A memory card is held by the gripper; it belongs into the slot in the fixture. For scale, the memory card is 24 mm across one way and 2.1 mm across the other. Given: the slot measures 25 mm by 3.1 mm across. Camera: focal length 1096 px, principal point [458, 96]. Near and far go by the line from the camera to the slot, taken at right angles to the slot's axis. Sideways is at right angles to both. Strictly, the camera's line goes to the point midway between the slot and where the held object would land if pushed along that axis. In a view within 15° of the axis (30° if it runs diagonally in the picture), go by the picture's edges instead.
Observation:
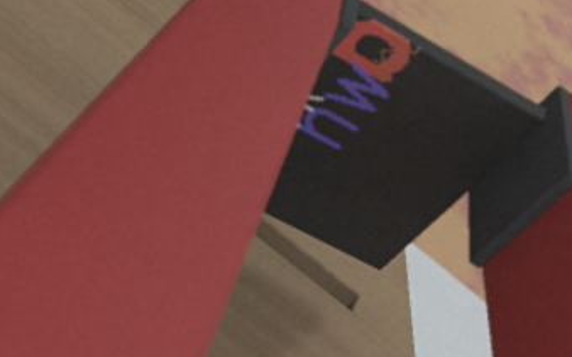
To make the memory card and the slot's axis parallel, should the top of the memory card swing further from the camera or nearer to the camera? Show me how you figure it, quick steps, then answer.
Leading end at [292, 220]
30 mm back along its center line: [436, 69]
If it were straight, that would be at [454, 48]
The difference has a component of 23.2 px nearer to the camera
At about 4.34 px/mm, that's 23.2 / 4.34 = 5.3 mm
Its top leans asin(5.3 / 30) = 10° that way, so its leading end points further from the camera
Answer: further
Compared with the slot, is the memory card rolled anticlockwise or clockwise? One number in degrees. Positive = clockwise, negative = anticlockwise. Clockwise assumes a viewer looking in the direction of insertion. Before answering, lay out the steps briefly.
Across its leading end, its midline runs from [199, 173] to [380, 264]
Matched to the slot, that would run from [209, 155] to [373, 283]
So it's rolled about 14° anticlockwise
Answer: -14
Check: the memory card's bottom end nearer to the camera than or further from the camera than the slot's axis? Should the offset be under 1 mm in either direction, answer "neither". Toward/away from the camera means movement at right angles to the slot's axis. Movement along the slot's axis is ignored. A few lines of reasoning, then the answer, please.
Leading end at [292, 220], slot at [274, 237]
Gap along the axis ≈ 4.8 mm
Pushed straight in, it lands at [270, 244]
Its miss has a component of 7.3 px nearer to the camera
Scale that way ≈ 5.46 px/mm
Offset = 7.3 / 5.46 = 1.3 mm
Answer: nearer
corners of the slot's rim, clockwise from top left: [195, 165], [359, 295], [352, 310], [184, 178]
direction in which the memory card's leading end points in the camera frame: [-0.56, 0.56, 0.60]
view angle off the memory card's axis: 42°
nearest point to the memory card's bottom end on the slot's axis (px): [296, 214]
